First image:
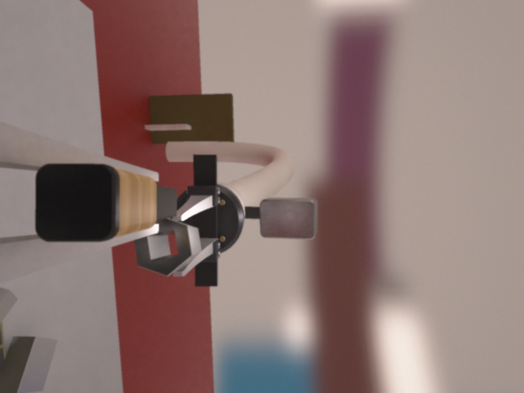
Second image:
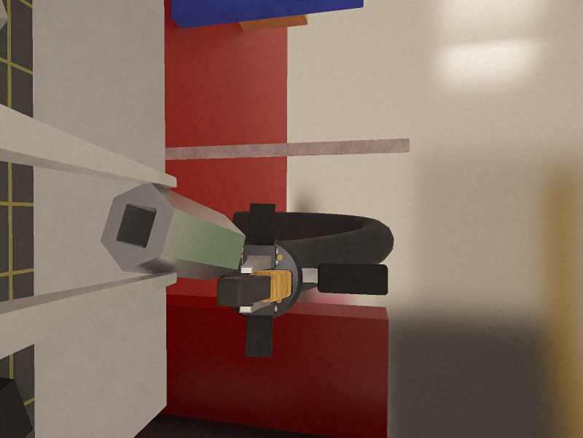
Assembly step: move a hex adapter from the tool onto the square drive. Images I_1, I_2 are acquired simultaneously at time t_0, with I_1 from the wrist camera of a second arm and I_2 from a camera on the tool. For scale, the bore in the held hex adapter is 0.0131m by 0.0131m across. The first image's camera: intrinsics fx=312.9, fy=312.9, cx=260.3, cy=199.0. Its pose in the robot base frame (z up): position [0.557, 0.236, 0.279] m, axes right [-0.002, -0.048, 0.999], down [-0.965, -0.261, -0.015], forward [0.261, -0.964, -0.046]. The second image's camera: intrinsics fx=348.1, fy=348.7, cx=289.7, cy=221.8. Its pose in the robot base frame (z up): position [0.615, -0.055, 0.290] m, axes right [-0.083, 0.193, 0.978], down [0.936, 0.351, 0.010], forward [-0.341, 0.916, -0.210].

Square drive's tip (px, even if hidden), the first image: (163, 202)
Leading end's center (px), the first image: (162, 245)
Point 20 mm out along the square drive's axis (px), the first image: (173, 202)
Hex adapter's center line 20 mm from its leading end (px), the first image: (170, 244)
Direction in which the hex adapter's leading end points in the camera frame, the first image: [0.09, -0.12, -0.99]
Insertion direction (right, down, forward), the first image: [0.05, -0.01, -1.00]
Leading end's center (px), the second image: (217, 247)
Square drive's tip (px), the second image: (227, 292)
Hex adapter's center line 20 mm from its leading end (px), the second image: (190, 240)
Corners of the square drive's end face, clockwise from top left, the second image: (217, 280), (238, 281), (237, 305), (217, 303)
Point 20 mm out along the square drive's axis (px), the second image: (204, 297)
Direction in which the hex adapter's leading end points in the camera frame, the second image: [0.34, 0.21, 0.92]
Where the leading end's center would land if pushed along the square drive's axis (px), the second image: (224, 248)
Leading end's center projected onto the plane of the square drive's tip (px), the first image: (158, 247)

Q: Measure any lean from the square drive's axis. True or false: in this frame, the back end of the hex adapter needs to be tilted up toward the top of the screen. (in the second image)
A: False

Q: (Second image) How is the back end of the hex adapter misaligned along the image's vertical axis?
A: Tilted up

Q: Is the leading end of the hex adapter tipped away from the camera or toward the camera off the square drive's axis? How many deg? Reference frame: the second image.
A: 2 degrees toward

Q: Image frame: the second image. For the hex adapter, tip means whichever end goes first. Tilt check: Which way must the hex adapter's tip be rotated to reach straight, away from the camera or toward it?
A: The tip must be rotated 2° away from the camera.

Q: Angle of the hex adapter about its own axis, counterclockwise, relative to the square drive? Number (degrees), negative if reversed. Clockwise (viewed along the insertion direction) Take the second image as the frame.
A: -10
